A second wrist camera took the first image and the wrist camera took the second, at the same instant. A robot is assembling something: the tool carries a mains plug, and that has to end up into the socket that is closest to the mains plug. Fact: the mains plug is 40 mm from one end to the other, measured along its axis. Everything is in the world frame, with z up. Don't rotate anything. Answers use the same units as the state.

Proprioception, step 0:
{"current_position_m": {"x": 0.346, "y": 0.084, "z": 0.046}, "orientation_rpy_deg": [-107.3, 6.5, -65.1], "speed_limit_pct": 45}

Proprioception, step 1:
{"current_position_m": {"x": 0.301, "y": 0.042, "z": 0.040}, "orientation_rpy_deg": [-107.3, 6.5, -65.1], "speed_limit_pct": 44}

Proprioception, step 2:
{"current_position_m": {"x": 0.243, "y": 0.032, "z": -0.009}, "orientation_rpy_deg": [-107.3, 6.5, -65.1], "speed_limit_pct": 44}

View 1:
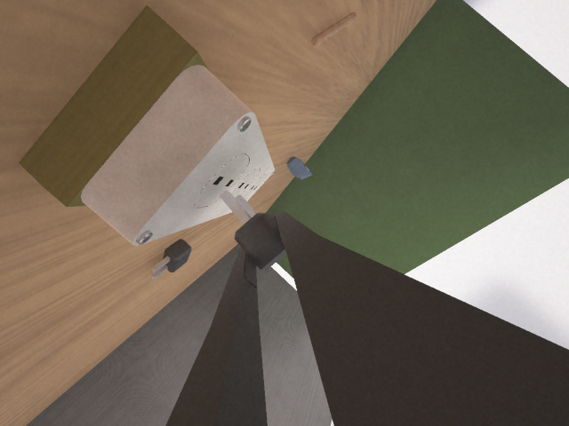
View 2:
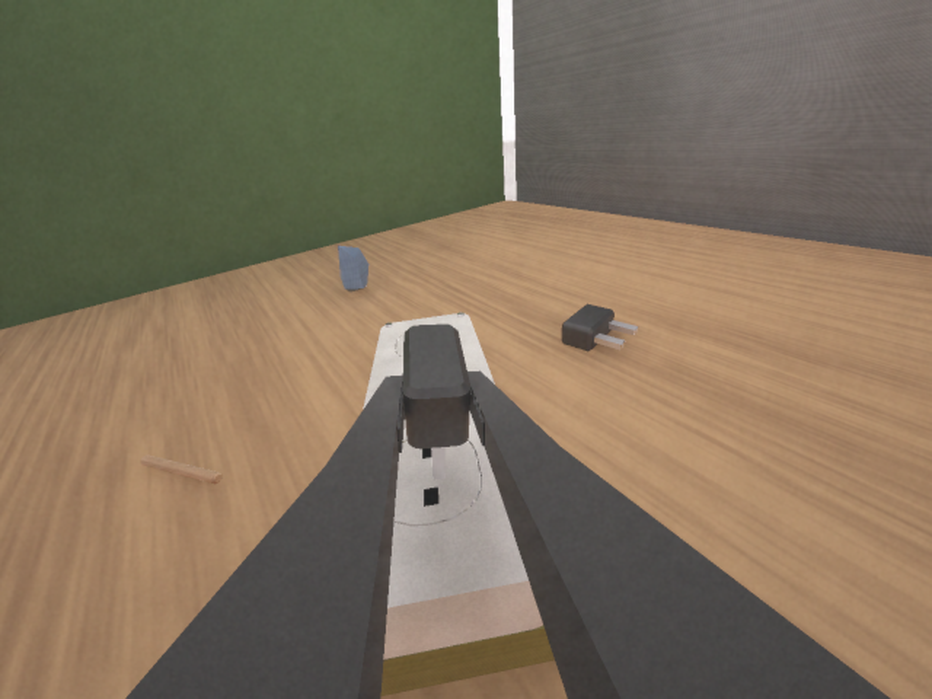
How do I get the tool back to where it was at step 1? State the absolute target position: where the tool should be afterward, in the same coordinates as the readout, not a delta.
{"x": 0.301, "y": 0.042, "z": 0.040}
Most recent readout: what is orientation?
[-107.3, 6.5, -65.1]
